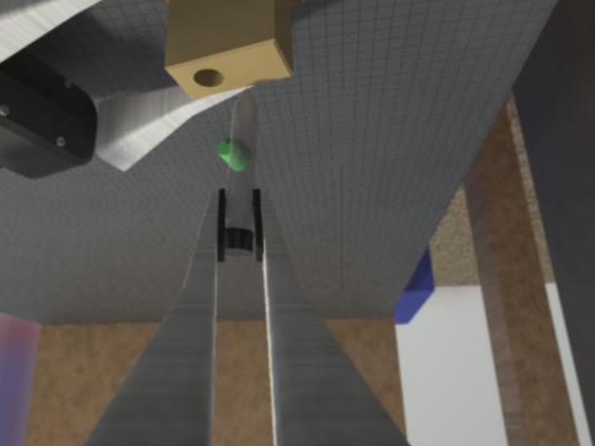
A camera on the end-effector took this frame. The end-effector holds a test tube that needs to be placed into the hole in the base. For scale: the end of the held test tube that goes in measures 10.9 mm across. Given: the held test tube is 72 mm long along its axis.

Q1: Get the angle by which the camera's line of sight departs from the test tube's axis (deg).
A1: 59 degrees

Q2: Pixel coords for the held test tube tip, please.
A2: (247, 89)

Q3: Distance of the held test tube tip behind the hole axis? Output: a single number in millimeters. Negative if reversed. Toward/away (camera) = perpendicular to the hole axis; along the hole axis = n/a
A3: 6.2

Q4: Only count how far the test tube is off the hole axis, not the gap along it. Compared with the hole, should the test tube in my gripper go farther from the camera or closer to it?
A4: It should go closer to the camera.

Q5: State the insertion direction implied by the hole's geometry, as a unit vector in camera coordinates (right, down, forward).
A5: [0.01, -0.93, 0.37]

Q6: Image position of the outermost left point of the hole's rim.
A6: (193, 77)

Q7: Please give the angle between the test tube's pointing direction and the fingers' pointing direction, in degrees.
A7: 36 degrees

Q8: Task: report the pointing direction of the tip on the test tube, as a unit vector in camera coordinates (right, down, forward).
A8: [0.07, -0.94, 0.32]

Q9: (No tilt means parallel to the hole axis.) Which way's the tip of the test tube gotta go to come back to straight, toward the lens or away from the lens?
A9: Away

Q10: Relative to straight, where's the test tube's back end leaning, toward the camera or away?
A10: It's leaning away from the camera.

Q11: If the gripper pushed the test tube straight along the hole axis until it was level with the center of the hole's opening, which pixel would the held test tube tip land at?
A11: (247, 87)

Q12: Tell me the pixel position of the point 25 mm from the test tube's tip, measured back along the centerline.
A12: (243, 141)

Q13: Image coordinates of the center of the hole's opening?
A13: (208, 78)

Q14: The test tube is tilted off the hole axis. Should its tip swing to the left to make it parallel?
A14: yes

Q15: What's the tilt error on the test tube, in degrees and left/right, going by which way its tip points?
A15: 3° right

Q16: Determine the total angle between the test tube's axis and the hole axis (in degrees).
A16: 4 degrees
